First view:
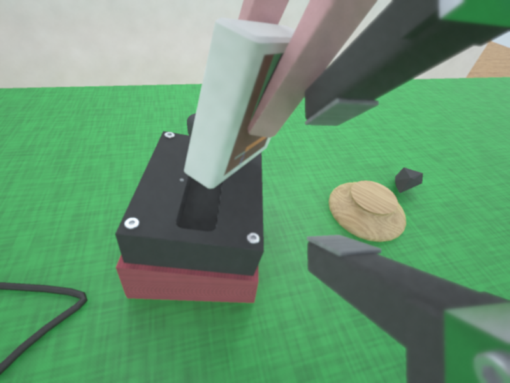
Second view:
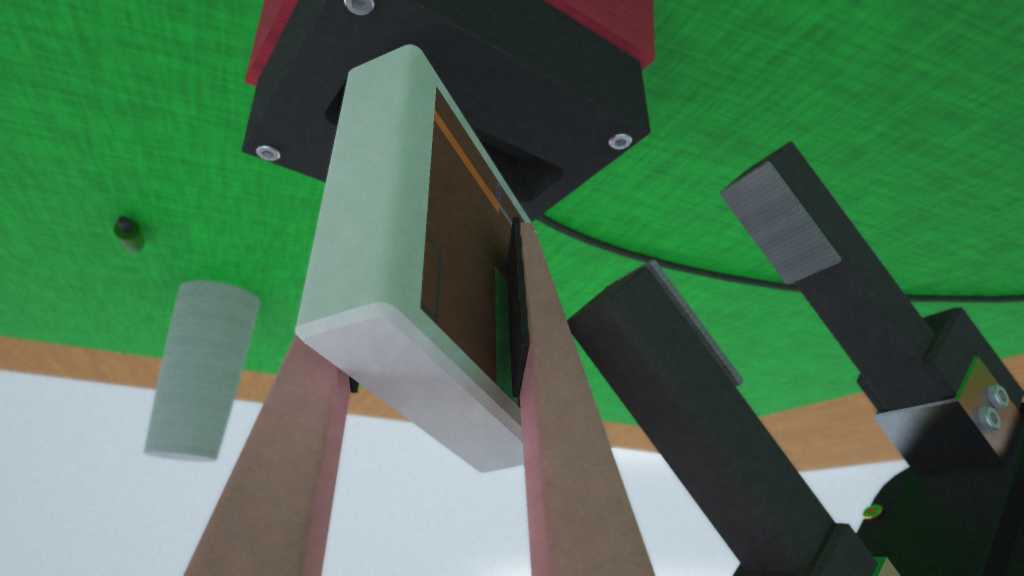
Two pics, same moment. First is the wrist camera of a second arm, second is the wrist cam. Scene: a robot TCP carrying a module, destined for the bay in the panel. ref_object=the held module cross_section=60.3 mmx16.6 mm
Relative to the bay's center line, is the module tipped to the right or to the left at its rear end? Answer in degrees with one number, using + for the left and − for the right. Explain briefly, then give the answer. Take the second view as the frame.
Leading end at (453, 158)
50 mm back along its center line: (445, 345)
If it were straight, that would be at (445, 363)
The difference has a component of 1.3 px to the left
At about 5.35 px/mm, that's 1.3 / 5.35 = 0.2 mm
Its rear end leans asin(0.2 / 50) = 0° that way
Final answer: 0
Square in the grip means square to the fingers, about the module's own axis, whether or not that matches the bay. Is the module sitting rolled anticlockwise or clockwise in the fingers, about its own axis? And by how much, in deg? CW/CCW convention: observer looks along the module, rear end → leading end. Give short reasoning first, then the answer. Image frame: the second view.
Across its leading end, its midline runs from (426, 168) to (480, 148)
Square in the fingers, that would run from (422, 156) to (483, 160)
So it's rolled about 31° anticlockwise
Final answer: 31° anticlockwise
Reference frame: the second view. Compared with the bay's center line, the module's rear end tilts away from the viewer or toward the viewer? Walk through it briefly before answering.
Leading end at (453, 158)
50 mm back along its center line: (445, 345)
If it were straight, that would be at (445, 363)
The difference has a component of 15.6 px toward the viewer
At about 2.02 px/mm, that's 15.6 / 2.02 = 7.7 mm
Its rear end leans asin(7.7 / 50) = 9° that way, so its leading end points away from the viewer
Final answer: toward
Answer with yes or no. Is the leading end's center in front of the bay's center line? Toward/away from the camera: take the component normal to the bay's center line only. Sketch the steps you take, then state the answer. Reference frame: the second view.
The second view: leading end at (453, 158), bay at (451, 146)
The first view: leading end at (231, 158), bay at (204, 183)
Let g be the gap along the axis, d the offset away from the second view's camera, and s the offset to the right in the second view
s ≈ 0.5 mm
In the second view it looks 2.6 mm out along the axis: 0.77 g + 0.64 d = 2.6
In the first view it looks 14.7 mm out along the axis: 0.71 g - 0.3 d - 0.63 s = 14.7
Solving: g = 15.2 mm, d = -14.2 mm
Final answer: yes
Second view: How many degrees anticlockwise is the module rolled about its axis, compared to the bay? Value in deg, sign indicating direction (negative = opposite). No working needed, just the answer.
-30
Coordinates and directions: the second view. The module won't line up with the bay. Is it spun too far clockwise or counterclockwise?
It's spun 30° too far clockwise.
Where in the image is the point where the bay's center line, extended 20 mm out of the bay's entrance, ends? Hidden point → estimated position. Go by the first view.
(207, 155)
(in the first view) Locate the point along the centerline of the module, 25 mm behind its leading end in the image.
(245, 117)
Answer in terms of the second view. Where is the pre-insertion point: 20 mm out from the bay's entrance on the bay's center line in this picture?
(449, 211)
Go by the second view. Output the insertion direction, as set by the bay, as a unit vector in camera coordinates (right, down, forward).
[-0.01, -0.88, 0.47]
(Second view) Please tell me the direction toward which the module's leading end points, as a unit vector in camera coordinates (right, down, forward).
[-0.02, -0.80, 0.60]
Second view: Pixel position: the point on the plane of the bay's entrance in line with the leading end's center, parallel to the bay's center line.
(454, 109)
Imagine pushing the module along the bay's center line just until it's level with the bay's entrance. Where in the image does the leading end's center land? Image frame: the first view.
(227, 179)
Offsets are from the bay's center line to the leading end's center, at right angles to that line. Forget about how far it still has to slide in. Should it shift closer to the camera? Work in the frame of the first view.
Yes
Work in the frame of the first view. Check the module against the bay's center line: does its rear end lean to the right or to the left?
right
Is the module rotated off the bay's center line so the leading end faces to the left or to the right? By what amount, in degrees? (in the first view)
8° left
